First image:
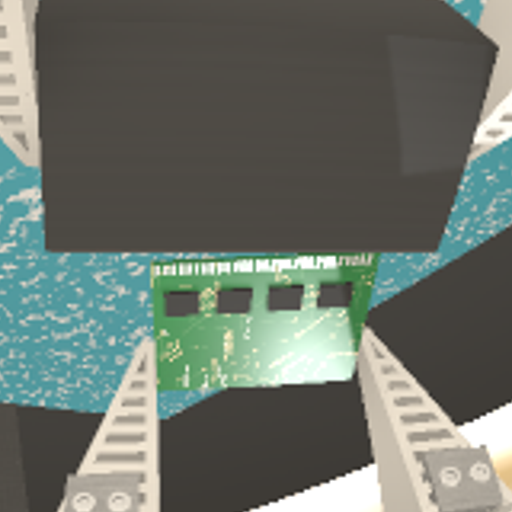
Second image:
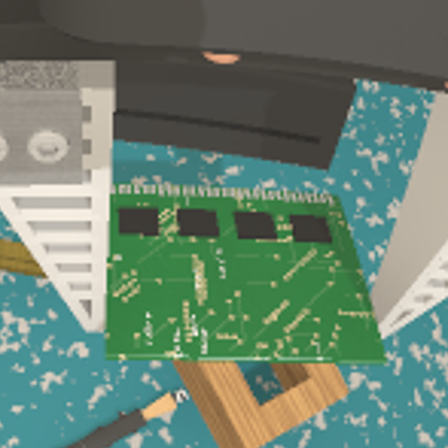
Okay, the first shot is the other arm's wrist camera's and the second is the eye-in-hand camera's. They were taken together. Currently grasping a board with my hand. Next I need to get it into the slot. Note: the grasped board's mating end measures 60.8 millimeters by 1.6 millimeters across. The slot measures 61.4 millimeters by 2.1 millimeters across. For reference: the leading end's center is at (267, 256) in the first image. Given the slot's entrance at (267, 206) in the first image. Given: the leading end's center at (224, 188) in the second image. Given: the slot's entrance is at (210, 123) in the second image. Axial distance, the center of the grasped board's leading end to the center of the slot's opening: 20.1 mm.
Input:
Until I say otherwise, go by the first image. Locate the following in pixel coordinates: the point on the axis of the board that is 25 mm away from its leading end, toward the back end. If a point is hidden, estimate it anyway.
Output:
(261, 323)
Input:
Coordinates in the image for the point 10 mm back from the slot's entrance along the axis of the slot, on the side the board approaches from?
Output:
(261, 240)
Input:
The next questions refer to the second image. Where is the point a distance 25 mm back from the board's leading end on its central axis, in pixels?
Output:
(237, 261)
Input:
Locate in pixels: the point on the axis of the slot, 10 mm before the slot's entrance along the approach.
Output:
(211, 143)
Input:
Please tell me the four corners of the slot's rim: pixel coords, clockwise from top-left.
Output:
(98, 106), (319, 137), (317, 143), (97, 113)
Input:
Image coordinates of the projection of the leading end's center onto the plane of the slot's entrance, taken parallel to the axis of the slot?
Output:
(222, 144)
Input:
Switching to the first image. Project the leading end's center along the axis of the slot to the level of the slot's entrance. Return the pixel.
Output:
(279, 191)
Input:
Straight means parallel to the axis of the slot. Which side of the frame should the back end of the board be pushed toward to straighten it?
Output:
Left
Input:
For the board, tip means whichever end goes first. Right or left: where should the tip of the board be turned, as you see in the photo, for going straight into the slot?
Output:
right
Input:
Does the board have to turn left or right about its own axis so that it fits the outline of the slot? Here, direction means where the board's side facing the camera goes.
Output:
right
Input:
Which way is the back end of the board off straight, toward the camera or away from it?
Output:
Away from the camera, by 4.0°.
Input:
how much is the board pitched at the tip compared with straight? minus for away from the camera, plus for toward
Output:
+4.0°
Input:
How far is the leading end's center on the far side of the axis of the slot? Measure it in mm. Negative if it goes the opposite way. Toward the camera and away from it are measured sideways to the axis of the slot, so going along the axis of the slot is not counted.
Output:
7.5
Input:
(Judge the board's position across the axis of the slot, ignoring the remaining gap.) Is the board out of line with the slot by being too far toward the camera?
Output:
No
